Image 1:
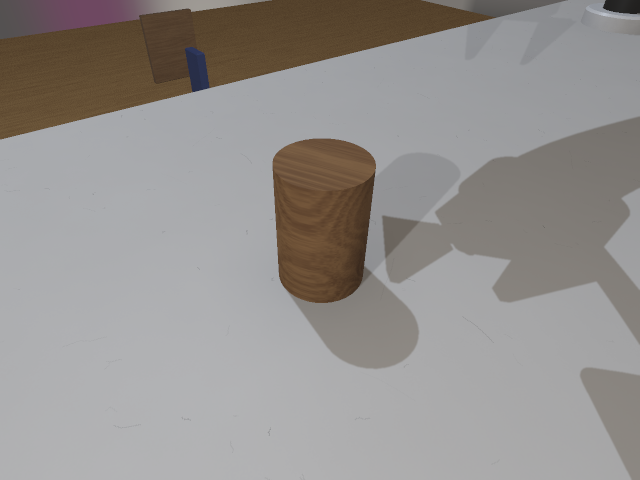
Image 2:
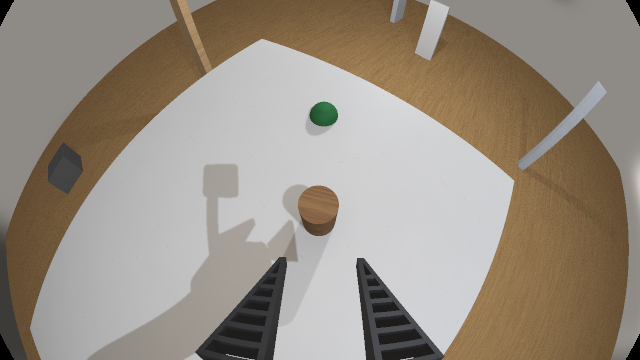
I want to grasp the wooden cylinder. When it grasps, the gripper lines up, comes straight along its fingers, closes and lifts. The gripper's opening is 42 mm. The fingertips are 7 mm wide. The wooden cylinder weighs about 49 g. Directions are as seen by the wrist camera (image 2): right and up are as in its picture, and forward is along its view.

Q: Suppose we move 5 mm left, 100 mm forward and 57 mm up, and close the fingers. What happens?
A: The fingers miss it, and close on air.

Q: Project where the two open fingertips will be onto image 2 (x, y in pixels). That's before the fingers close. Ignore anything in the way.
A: [295, 172] and [336, 172]

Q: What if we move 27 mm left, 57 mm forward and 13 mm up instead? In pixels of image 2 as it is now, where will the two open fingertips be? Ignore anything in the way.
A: [264, 221] and [313, 223]

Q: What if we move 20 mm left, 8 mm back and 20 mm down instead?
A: [254, 293] and [324, 298]

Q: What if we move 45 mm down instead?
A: [289, 321] and [352, 321]

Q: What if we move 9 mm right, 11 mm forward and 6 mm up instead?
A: [302, 247] and [367, 247]
